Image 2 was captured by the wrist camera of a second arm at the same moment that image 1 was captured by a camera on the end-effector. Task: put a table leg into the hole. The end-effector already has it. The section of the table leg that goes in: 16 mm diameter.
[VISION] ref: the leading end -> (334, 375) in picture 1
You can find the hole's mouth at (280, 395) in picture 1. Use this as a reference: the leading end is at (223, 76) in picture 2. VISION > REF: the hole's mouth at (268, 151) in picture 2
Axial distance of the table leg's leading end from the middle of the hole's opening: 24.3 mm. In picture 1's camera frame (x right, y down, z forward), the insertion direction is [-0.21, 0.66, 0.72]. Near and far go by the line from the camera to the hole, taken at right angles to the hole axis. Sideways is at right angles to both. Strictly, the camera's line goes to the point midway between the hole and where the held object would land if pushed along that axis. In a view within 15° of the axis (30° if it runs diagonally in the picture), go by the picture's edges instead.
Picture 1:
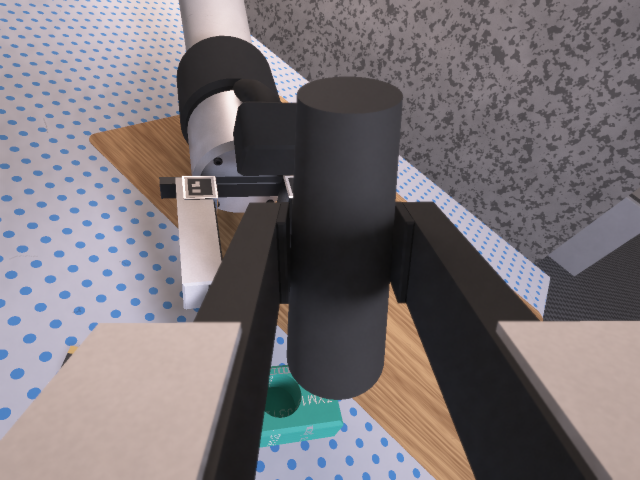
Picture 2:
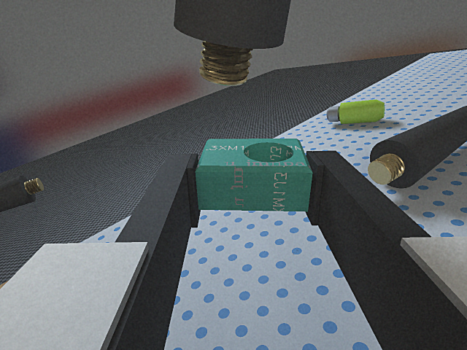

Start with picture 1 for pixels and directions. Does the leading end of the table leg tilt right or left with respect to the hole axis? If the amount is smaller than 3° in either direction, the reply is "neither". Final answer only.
right
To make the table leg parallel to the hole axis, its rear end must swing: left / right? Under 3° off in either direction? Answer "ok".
right
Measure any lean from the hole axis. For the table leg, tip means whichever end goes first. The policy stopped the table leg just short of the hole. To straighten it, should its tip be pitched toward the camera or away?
Its tip should be pitched away from the camera.
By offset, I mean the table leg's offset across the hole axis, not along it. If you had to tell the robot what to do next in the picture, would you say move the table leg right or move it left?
I'd say move it left.
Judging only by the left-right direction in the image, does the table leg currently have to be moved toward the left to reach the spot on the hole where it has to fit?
Yes
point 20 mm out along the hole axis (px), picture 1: (288, 373)
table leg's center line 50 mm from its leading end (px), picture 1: (339, 274)
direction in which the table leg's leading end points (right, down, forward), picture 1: [0.01, 0.77, 0.64]
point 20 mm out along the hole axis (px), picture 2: (270, 92)
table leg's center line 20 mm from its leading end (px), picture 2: (232, 5)
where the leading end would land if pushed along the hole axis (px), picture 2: (226, 146)
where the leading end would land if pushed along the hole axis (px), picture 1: (318, 401)
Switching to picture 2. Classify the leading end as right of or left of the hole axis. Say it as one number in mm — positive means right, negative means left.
-14.9
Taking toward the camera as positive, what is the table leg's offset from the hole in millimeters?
-4.4 mm
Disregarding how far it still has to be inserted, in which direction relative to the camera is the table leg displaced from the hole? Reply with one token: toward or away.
away
